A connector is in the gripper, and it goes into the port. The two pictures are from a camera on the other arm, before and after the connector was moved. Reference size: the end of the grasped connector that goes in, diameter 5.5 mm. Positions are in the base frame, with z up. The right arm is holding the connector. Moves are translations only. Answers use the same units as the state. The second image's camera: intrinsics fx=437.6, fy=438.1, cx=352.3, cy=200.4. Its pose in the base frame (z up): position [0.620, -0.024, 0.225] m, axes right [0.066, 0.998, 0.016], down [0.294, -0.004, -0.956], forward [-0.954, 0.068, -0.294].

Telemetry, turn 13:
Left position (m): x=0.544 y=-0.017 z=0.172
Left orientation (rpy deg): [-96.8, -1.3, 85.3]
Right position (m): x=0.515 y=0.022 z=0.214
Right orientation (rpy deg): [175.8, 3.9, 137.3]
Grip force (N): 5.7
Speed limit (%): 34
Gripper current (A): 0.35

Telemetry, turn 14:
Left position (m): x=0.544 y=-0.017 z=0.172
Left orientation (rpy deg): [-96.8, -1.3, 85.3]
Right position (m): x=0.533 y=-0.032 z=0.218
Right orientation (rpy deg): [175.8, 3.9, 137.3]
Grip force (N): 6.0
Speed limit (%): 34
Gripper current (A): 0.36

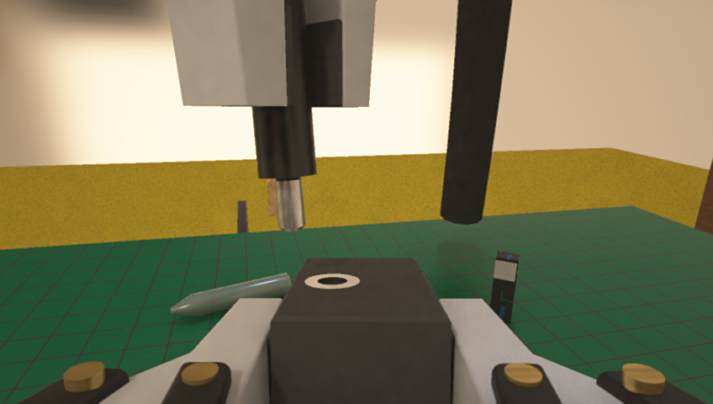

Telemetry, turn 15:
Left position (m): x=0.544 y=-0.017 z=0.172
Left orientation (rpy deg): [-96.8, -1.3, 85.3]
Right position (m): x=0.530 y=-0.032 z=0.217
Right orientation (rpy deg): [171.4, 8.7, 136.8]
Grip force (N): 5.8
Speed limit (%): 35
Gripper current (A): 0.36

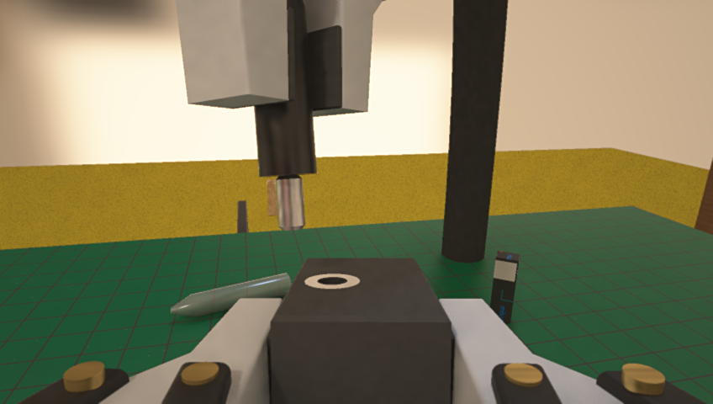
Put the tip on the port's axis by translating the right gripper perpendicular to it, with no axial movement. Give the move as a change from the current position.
x=0.000 y=0.008 z=0.000

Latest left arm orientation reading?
[-96.8, -1.3, 85.3]

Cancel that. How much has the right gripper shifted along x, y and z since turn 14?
x=-0.003 y=0.000 z=-0.001

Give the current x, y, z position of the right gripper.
x=0.530 y=-0.032 z=0.217
